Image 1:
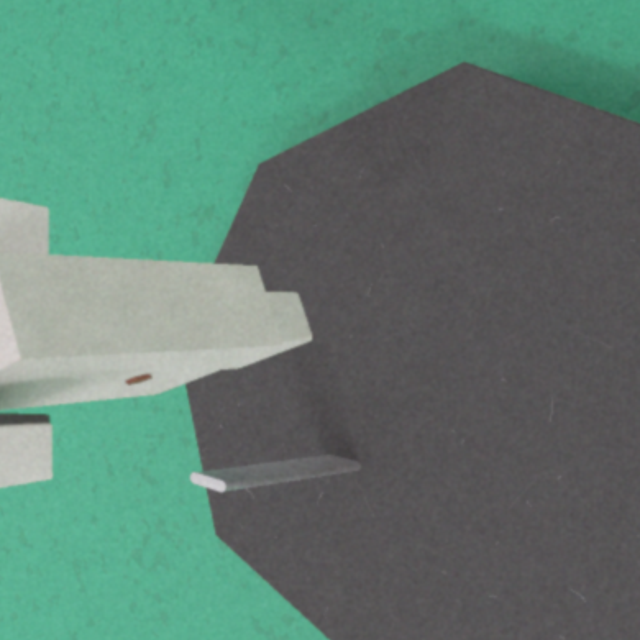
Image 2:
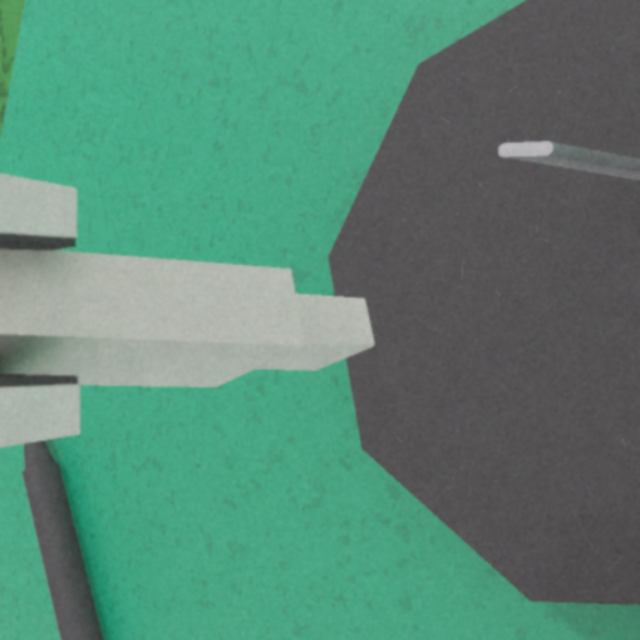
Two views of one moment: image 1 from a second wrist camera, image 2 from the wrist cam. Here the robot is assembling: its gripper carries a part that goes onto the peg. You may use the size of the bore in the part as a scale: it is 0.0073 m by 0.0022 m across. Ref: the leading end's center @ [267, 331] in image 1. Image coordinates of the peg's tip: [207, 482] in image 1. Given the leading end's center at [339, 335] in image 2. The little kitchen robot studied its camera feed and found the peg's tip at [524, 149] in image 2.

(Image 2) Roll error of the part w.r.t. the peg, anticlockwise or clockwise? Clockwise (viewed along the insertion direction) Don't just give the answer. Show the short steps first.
Across its leading end, its midline runs from [335, 312] to [344, 359]
Matched to the peg, that would run from [343, 311] to [336, 359]
So it's rolled about 27° anticlockwise
=> anticlockwise
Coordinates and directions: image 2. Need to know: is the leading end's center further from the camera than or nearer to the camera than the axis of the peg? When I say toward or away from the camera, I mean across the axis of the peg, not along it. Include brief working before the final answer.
Image 2: leading end at [339, 335], peg at [524, 149]
Image 1: leading end at [267, 331], peg at [207, 482]
Let g be the gap along the axis, d the offset away from image 2's camera, and s the offset downward in image 2
s ≈ 25.4 mm
In image 2 it looks 13.5 mm out along the axis: 0.56 g + 0.82 d - 0.15 s = 13.5
In image 1 it looks -10.9 mm out along the axis: 0.64 g - 0.71 d - 0.28 s = -10.9
Solving: g = 10.0 mm, d = 14.3 mm
=> further
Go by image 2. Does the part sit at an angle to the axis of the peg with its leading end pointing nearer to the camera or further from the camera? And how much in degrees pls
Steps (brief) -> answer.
Leading end at [339, 335]
30 mm back along its center line: [144, 326]
If it were straight, that would be at [158, 332]
The difference has a component of 15.6 px further from the camera
At about 5.09 px/mm, that's 15.6 / 5.09 = 3.1 mm
Its tail end leans asin(3.1 / 30) = 6° that way, so its leading end points nearer to the camera
=> nearer, 6°
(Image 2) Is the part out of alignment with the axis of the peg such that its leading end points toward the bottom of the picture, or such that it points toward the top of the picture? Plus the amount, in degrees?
0°
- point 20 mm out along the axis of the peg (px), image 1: [115, 495]
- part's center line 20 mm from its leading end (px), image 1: [177, 334]
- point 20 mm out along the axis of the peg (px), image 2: [412, 128]
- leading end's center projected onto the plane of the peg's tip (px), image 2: [391, 336]
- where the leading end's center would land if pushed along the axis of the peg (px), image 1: [312, 331]
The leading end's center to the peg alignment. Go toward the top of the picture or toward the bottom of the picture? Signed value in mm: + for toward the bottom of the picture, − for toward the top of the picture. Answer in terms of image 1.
20.7
